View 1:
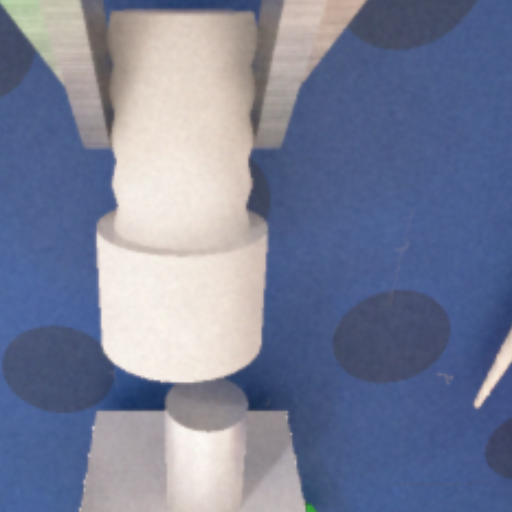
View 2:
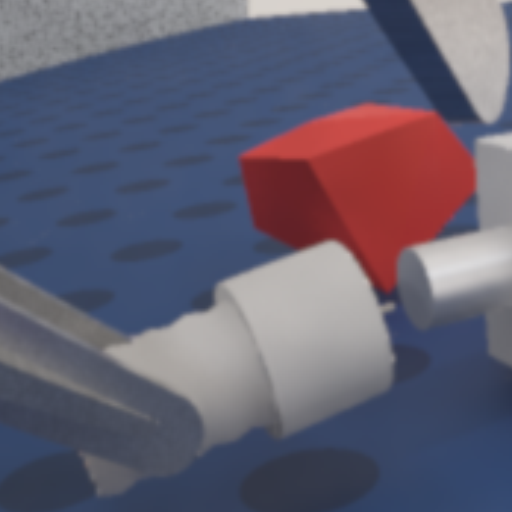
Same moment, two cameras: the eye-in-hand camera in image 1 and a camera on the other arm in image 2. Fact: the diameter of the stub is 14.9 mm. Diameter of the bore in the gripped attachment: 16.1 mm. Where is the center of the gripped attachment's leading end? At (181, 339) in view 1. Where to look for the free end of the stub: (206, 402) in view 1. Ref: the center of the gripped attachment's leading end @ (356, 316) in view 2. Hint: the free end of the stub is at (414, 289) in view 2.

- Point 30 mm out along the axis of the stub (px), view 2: (258, 329)
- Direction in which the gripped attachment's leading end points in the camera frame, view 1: [0.00, 0.91, 0.41]
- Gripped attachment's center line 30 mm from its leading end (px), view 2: (196, 384)
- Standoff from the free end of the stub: 13.6 mm
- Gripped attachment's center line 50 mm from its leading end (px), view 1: (182, 24)
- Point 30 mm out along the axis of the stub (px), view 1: (210, 257)
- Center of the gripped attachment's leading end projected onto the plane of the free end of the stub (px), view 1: (181, 400)

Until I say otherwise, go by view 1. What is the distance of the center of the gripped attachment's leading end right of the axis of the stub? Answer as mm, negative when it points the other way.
-4.5

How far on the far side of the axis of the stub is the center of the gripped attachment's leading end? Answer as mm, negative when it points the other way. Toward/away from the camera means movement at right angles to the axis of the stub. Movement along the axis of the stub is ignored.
0.5
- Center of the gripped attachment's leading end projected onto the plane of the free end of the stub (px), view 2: (426, 298)

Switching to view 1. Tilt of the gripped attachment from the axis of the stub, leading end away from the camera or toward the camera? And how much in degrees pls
Toward, 7°

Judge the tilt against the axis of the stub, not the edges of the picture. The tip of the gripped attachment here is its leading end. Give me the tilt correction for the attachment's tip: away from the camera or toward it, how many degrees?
Away from the camera, 7°
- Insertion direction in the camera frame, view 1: [0.00, 0.85, 0.52]

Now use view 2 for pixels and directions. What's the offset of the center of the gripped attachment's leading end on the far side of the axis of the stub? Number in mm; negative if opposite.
-4.0

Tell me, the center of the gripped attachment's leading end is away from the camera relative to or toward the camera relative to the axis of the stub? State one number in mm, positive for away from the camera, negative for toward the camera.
-4.0
